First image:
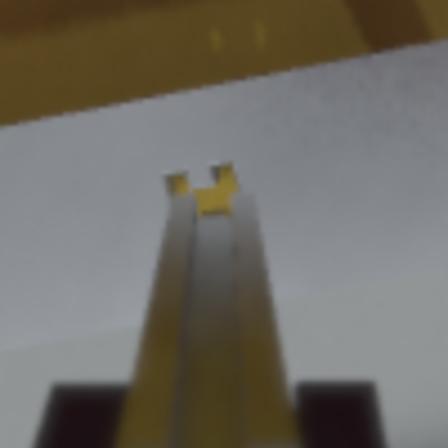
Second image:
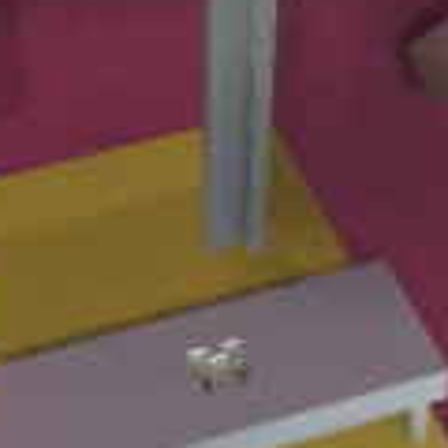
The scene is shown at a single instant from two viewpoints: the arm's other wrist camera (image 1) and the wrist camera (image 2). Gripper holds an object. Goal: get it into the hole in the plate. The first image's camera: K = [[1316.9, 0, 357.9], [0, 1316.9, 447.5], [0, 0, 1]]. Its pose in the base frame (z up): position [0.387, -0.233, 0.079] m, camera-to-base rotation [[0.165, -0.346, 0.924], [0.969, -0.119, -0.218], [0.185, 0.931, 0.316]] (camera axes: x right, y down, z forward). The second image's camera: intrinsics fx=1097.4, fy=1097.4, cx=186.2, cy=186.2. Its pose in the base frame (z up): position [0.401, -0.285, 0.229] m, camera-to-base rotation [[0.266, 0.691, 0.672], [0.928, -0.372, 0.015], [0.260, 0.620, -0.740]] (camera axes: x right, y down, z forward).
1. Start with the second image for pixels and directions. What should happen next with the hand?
Swing the object's tail end 6° to the left, pivoting on its leading end. Twist it 11° anticlockwise, as seen from its tail end. Shift the object 4.6 mm to the left and 1.2 mm toward the viewer. Then guide it straight in.
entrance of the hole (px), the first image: [205, 202]
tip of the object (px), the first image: [214, 233]
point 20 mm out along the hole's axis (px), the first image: [187, 226]
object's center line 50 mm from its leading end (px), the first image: [213, 346]
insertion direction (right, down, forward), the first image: [0.00, -0.32, 0.95]
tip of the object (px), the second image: [231, 233]
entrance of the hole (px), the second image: [221, 366]
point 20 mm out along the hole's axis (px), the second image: [211, 292]
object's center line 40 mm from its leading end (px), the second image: [237, 31]
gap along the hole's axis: 32.3 mm
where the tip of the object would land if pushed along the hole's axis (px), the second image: [245, 358]
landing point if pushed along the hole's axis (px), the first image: [239, 194]
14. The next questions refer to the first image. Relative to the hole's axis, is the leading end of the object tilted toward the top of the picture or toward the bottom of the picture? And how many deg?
up, 1°
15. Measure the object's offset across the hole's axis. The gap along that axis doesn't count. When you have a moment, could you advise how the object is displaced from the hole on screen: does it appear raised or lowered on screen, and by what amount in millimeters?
Raised, 1.2 mm
